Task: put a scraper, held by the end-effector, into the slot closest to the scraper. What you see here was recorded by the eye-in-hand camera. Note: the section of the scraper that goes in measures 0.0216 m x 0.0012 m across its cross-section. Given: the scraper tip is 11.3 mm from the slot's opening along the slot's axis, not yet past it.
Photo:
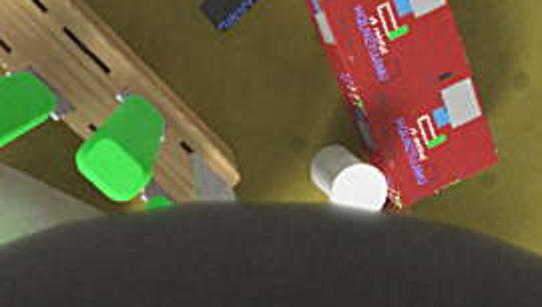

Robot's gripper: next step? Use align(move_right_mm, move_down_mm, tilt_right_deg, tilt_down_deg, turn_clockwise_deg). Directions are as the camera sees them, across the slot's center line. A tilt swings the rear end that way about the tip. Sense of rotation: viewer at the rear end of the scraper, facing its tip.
align(-3.6, -0.1, -2, -1, 1)
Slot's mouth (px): (201, 161)
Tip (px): (210, 167)
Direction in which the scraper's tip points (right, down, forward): [-0.14, -0.34, 0.93]
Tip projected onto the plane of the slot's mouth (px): (209, 162)
